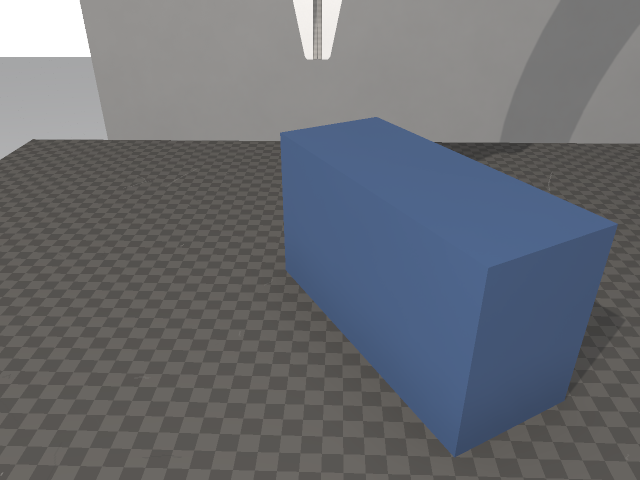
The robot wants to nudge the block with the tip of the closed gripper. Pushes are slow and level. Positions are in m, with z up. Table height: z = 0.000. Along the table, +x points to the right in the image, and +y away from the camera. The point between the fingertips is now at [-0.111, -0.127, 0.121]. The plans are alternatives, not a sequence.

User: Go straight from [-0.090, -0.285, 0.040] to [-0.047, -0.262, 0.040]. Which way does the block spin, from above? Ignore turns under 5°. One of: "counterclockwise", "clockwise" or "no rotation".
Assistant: counterclockwise

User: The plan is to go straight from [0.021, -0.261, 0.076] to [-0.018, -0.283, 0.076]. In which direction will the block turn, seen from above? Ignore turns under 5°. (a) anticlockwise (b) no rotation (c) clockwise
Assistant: c

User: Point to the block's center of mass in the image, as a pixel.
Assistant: [407, 253]
